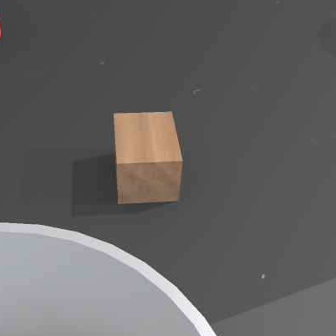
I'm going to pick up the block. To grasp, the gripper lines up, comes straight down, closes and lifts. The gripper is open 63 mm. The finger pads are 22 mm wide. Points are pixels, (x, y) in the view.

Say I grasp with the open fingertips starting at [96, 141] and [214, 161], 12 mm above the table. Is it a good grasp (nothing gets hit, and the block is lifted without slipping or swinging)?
Yes.
